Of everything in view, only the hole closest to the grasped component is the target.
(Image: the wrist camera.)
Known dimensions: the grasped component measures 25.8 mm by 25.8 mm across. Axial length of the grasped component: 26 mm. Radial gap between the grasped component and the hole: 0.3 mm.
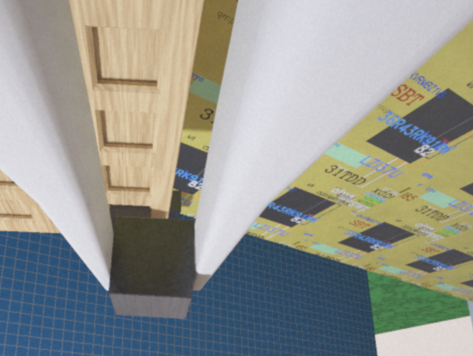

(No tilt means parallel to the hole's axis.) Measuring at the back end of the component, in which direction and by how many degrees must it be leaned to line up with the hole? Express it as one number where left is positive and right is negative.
-1.8°
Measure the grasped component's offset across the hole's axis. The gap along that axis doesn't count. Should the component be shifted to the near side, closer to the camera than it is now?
No
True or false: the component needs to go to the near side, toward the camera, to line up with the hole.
False
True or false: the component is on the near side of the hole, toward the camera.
True
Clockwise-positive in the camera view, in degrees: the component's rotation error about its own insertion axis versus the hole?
-2.7°
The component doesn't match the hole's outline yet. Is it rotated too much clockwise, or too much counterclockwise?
It's rotated too much counterclockwise.
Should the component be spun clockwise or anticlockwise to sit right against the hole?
clockwise
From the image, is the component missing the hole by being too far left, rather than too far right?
No
